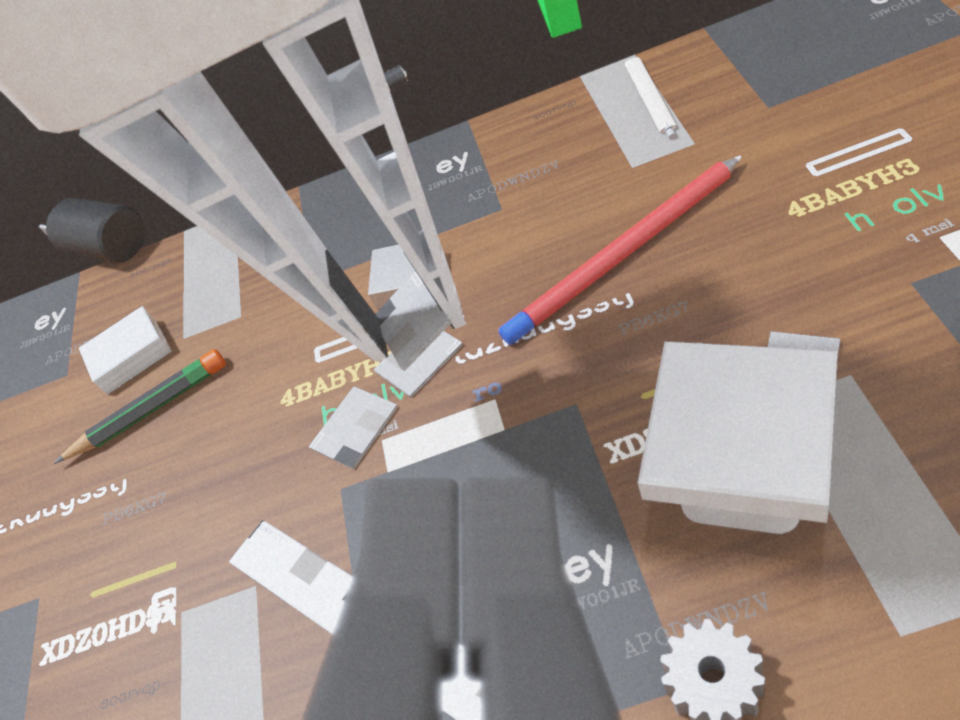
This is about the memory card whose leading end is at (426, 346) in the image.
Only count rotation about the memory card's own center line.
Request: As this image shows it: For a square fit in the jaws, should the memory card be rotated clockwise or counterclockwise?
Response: Clockwise
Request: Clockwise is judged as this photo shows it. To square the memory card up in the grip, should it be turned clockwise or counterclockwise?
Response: Clockwise
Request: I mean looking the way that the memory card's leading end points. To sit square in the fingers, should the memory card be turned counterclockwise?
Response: Yes
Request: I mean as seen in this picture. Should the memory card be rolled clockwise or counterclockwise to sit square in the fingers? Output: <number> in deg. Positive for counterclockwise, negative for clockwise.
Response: -18
